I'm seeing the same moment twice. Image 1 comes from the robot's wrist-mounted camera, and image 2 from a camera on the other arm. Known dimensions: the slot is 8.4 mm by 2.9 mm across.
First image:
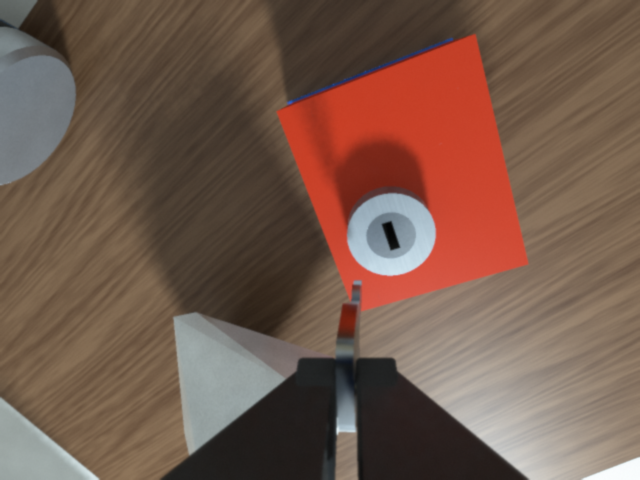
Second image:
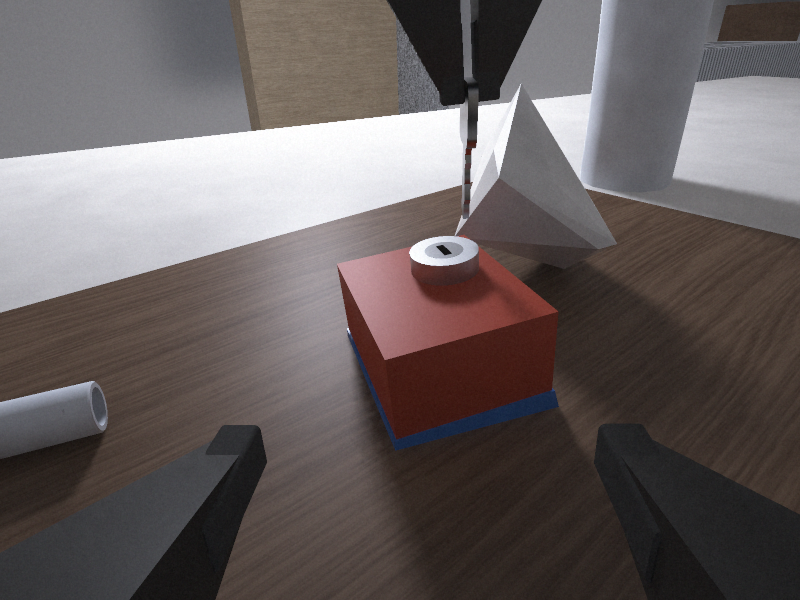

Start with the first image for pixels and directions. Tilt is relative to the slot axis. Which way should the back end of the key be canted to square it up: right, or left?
It should be canted right.
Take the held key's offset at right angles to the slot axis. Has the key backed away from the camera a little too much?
Yes
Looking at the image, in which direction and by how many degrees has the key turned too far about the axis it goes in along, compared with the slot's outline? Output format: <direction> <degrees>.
clockwise 17
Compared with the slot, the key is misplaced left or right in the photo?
Left
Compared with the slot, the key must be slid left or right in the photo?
Right
